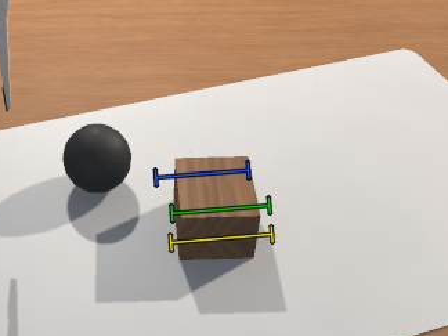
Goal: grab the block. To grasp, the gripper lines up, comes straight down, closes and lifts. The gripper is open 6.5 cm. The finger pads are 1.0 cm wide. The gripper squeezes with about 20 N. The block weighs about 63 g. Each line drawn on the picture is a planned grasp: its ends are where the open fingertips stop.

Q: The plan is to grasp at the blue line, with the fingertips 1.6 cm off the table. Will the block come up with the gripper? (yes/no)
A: no
